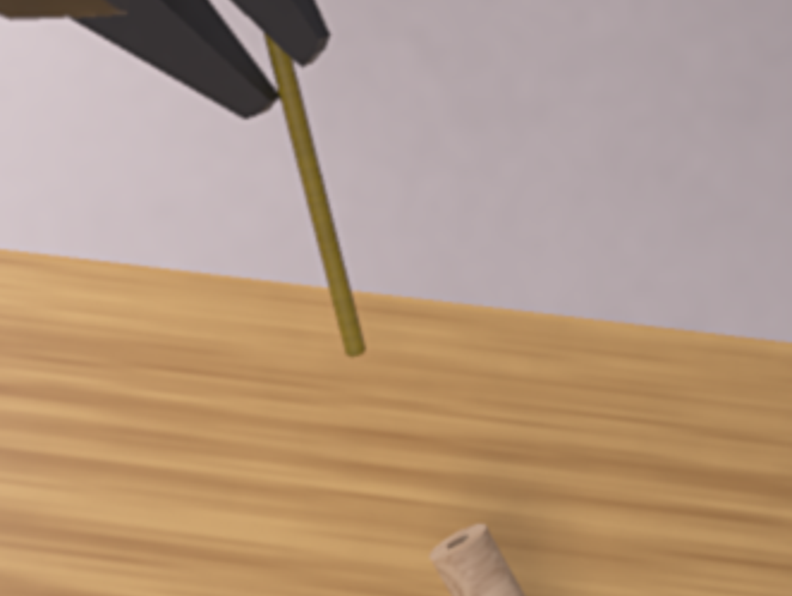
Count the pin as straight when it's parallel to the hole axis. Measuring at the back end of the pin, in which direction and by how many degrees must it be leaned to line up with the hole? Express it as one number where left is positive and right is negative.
+14°

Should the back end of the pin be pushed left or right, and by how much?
Left, 14°

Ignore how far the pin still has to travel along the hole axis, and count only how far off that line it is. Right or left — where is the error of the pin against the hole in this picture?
Right

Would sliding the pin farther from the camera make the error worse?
No

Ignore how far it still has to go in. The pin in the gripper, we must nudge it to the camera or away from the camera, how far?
Away from the camera, 3 mm.

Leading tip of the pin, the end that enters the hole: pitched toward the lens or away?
Away

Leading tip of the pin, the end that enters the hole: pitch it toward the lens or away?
Toward the lens
